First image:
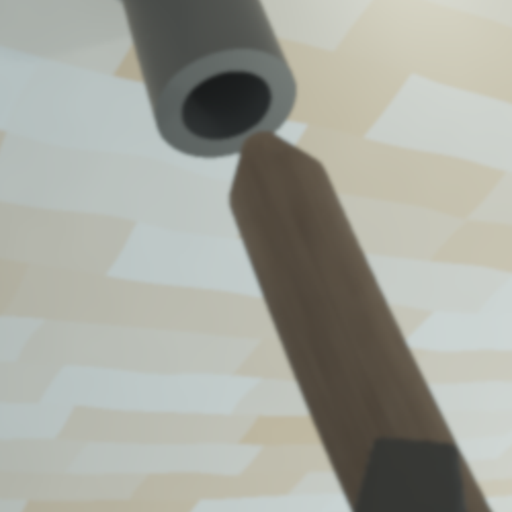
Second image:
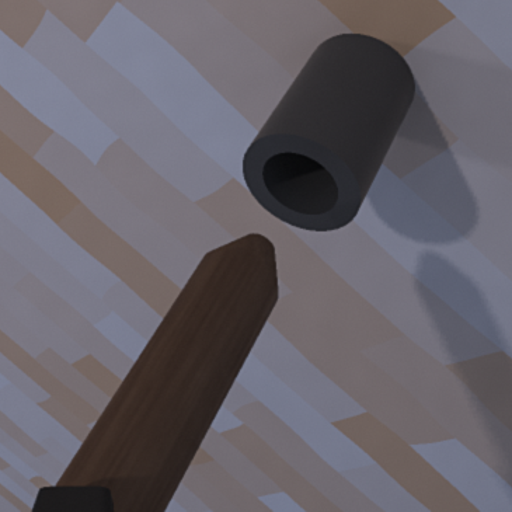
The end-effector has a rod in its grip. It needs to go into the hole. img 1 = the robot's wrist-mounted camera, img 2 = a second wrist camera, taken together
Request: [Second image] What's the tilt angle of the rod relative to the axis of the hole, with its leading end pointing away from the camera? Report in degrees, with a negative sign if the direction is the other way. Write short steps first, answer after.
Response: If it were straight, the rod would be seen about 52° from end-on
It's seen about 52° from end-on
Its rear end leans 52 - 52 = 0°
Answer: 0

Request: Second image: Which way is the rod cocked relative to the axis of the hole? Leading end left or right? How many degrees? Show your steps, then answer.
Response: Leading end at (259, 245)
30 mm back along its center line: (181, 377)
If it were straight, that would be at (181, 377)
The difference has a component of 0.0 px right
At about 6.54 px/mm, that's 0.0 / 6.54 = 0.0 mm
Its rear end leans asin(0.0 / 30) = 0° that way
Answer: 0°

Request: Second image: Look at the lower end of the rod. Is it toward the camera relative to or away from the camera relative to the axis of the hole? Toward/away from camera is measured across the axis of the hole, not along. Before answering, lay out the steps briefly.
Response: The second image: leading end at (259, 245), hole at (299, 184)
The first image: leading end at (260, 145), hole at (226, 106)
Let g be the gap along the axis, d the offset away from the second image's camera, and s the offset to the right in the second image
s ≈ -0.6 mm
In the second image it looks 13.0 mm out along the axis: 0.73 g + 0.68 d = 13.0
In the first image it looks 7.0 mm out along the axis: 0.73 g - 0.62 d - 0.3 s = 7.0
Solving: g = 13.4 mm, d = 4.8 mm
Answer: away
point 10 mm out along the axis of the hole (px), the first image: (243, 151)
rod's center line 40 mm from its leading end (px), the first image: (357, 374)
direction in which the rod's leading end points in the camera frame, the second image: [0.47, -0.60, 0.65]
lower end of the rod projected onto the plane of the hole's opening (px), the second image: (288, 197)
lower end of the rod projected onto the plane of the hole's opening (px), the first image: (236, 83)
